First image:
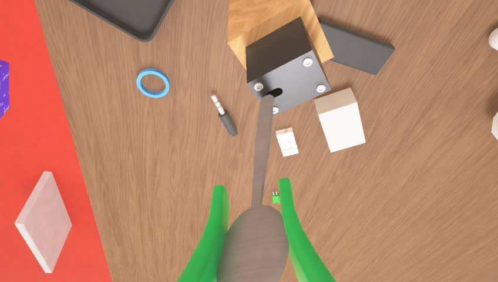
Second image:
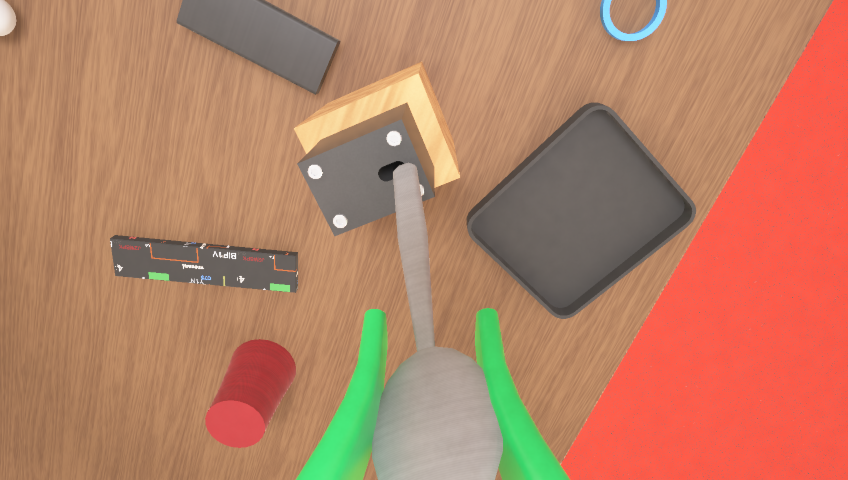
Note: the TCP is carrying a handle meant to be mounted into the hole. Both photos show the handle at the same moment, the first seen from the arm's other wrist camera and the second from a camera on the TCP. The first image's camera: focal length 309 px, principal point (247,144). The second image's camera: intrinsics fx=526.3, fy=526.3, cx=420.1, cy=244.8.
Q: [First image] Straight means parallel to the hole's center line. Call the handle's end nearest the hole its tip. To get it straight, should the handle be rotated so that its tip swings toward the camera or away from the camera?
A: Toward the camera
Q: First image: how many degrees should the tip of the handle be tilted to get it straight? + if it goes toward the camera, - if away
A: +11°
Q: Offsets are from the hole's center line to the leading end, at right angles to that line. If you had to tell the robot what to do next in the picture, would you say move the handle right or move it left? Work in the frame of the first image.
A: I'd say move it right.
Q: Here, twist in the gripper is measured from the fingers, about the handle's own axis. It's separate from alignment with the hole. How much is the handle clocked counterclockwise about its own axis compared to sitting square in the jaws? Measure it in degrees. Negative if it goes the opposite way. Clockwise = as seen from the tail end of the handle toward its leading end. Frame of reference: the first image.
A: 18
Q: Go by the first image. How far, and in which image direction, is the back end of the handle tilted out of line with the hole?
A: 5° to the left
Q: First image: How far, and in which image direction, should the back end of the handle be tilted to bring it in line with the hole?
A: 5° to the right
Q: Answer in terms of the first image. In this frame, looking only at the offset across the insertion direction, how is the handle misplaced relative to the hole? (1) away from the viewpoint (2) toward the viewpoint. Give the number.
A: 1
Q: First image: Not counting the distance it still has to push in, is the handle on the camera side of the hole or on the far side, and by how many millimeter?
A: On the far side, 1.7 mm.
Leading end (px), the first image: (267,97)
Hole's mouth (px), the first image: (274,93)
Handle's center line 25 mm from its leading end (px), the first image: (265,115)
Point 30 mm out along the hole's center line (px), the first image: (278,123)
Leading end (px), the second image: (404,167)
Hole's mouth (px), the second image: (392,171)
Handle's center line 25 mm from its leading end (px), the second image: (408,197)
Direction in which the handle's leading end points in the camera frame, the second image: [-0.08, -0.56, 0.83]
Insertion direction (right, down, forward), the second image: [0.02, -0.38, 0.92]
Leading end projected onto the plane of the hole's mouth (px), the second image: (404,166)
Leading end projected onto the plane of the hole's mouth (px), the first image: (267,96)
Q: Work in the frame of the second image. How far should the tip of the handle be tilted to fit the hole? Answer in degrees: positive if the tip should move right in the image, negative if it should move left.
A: +6°
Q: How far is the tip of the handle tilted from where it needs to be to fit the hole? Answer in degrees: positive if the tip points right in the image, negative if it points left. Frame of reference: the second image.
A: -6°
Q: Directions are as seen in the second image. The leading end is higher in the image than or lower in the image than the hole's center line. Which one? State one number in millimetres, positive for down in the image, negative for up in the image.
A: -1.8
